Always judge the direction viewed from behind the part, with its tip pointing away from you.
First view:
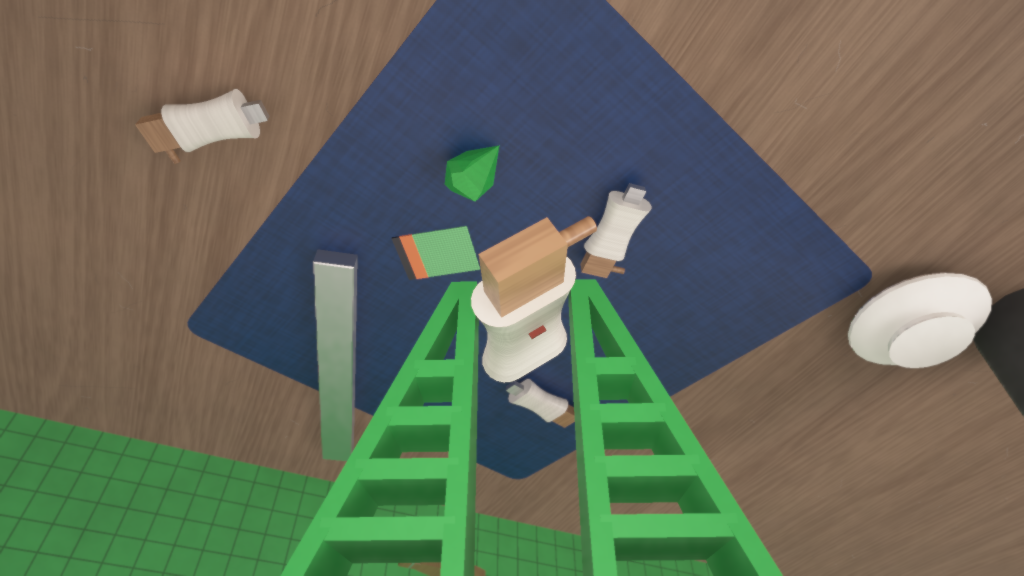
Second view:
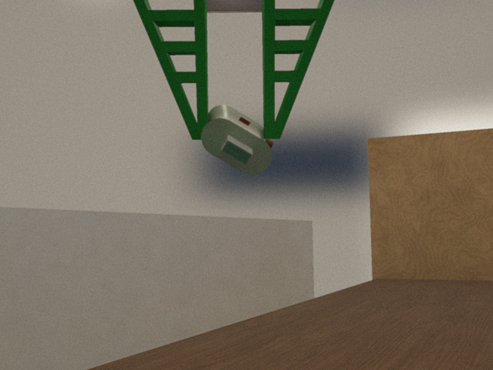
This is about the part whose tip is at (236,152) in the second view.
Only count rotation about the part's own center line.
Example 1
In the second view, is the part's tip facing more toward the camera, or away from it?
Toward
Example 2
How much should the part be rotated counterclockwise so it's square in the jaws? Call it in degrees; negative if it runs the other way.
-31
